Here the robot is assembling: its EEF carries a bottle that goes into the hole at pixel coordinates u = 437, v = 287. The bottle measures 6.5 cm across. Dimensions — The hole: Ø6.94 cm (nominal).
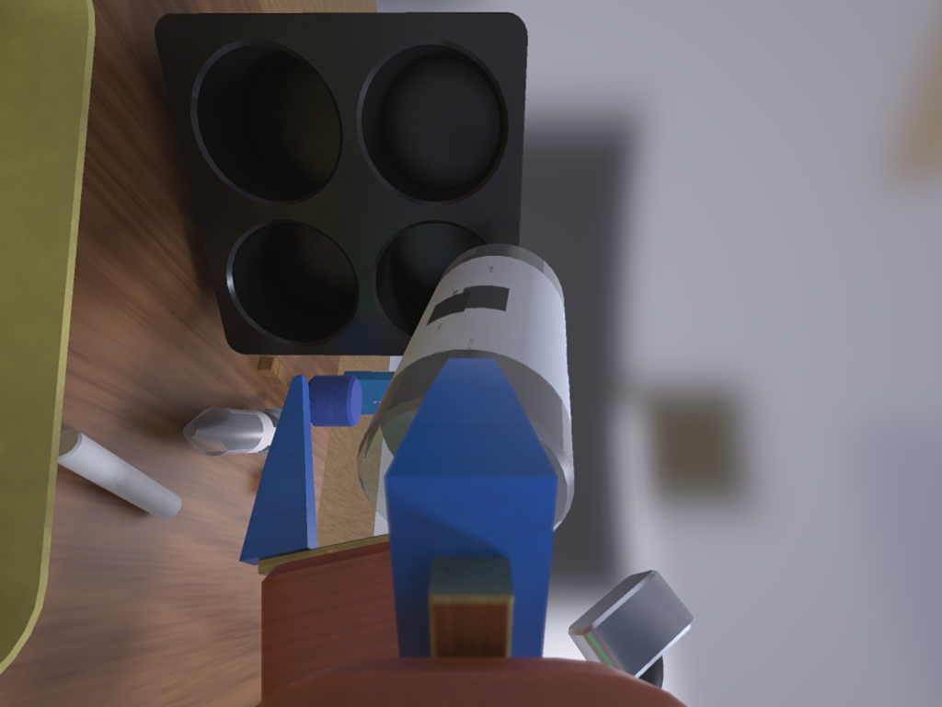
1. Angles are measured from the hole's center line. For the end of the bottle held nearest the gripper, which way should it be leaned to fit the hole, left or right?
right
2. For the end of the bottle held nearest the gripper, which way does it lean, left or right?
left
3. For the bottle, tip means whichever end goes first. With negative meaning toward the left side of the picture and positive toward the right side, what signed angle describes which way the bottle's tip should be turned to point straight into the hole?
-6°
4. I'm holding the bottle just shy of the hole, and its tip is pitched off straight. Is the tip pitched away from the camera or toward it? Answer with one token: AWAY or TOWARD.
TOWARD
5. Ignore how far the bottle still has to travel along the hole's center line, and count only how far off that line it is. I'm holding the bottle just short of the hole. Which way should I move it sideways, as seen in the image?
Left.
